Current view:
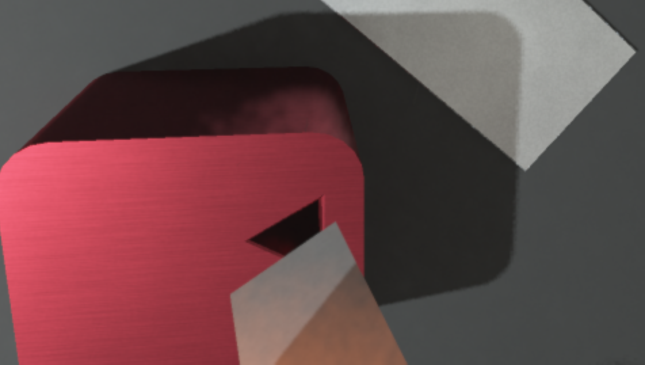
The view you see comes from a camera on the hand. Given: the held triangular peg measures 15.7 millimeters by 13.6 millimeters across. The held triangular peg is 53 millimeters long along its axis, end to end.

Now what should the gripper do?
Swing the held triangular peg's rear end 10 degrees left, pivoting on its tip. Shift the held triangular peg 1.75 cm away from the camera. Then guide it straight in.
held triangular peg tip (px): [301, 282]
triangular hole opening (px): [298, 238]
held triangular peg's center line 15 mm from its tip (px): [328, 360]
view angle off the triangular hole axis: 30 degrees
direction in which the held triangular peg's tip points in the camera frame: [-0.29, -0.21, 0.94]
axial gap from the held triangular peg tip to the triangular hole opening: 4.13 cm
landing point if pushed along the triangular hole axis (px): [298, 155]
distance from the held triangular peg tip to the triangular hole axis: 1.75 cm
